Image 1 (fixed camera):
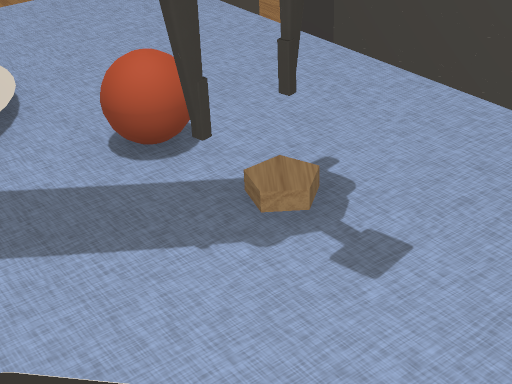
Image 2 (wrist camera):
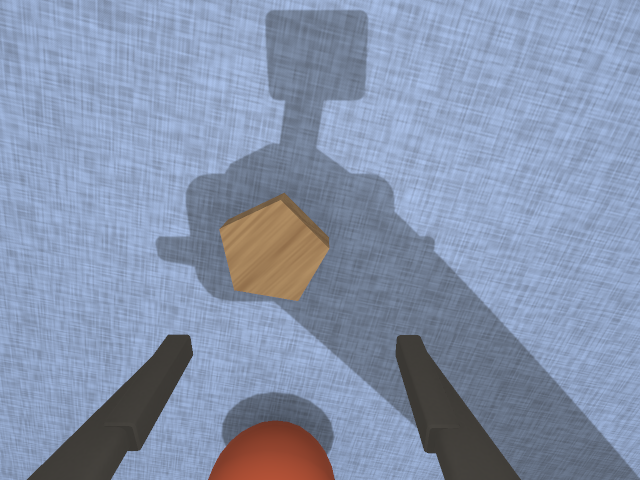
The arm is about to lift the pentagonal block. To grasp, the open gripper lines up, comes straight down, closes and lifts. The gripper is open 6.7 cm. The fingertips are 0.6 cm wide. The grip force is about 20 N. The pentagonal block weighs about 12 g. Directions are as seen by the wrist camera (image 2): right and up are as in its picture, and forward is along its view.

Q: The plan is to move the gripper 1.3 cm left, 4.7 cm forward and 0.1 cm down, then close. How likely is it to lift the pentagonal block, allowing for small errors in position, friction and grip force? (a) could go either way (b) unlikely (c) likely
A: b
